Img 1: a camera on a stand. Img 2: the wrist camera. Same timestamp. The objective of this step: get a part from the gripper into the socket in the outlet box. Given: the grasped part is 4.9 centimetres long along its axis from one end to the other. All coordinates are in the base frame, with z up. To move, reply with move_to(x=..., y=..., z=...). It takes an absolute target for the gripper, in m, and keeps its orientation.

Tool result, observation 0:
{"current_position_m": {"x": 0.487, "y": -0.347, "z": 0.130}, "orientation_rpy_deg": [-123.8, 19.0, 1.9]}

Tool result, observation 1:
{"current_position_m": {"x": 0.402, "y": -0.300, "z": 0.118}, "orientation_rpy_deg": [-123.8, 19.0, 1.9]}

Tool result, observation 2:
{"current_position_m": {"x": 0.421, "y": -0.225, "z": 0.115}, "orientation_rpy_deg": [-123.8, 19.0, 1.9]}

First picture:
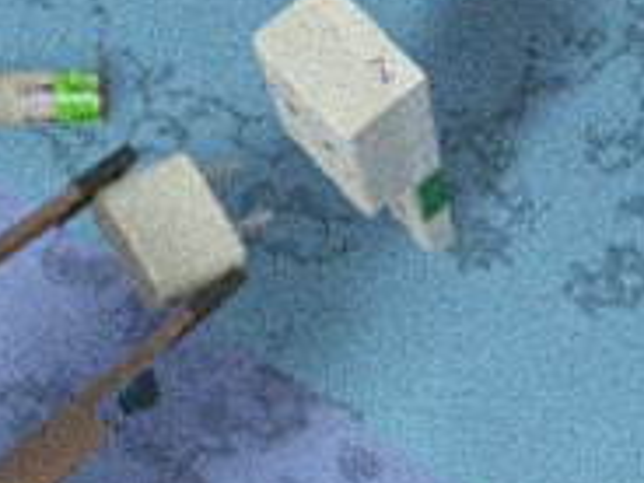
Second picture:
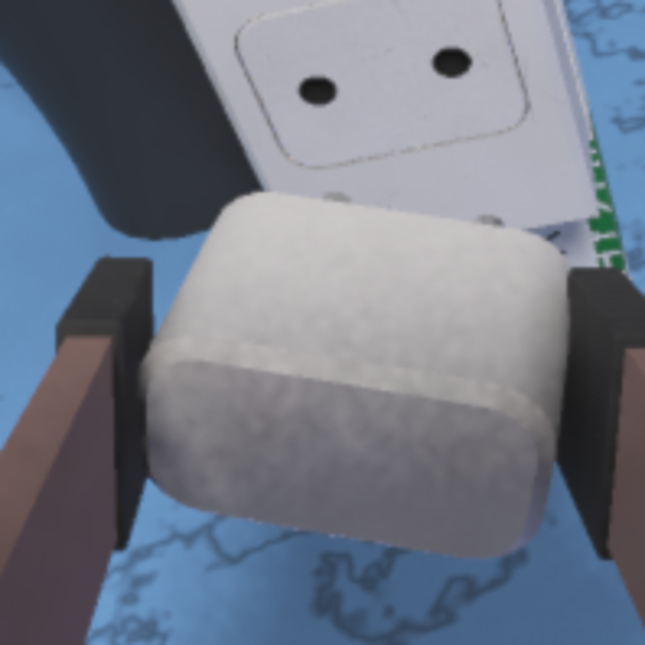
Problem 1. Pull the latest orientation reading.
[-123.8, 19.0, 1.9]
